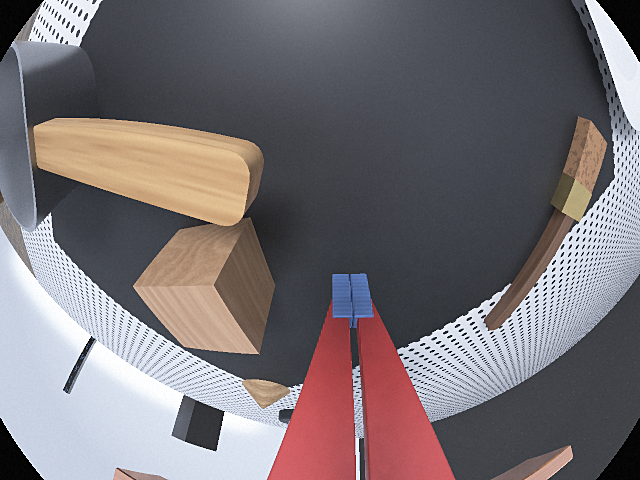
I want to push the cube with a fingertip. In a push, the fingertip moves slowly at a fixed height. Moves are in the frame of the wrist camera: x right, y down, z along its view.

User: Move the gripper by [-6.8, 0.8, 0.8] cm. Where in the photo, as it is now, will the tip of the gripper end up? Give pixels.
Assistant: [219, 289]

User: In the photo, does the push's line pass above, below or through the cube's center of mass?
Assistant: Through it

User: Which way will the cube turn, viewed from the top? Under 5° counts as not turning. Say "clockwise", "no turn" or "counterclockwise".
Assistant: no turn

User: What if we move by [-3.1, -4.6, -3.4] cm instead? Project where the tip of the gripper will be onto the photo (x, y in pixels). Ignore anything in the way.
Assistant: [266, 158]
